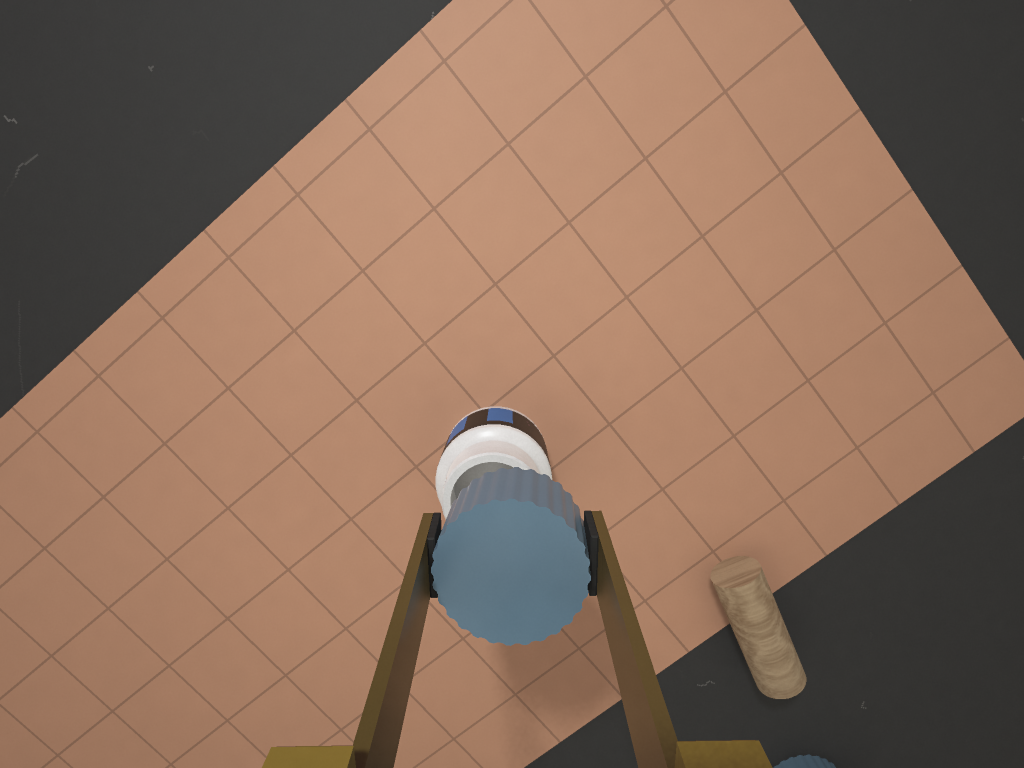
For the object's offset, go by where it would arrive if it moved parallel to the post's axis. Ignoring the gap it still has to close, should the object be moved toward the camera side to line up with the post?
No
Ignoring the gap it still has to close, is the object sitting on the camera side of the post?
Yes
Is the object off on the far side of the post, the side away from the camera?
No
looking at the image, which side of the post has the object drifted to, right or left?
right
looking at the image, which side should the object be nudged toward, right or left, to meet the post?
left
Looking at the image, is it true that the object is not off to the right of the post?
No
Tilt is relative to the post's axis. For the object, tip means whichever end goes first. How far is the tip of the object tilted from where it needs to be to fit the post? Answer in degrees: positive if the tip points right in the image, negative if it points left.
+4°
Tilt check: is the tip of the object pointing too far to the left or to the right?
right
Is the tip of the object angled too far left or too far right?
Too far right
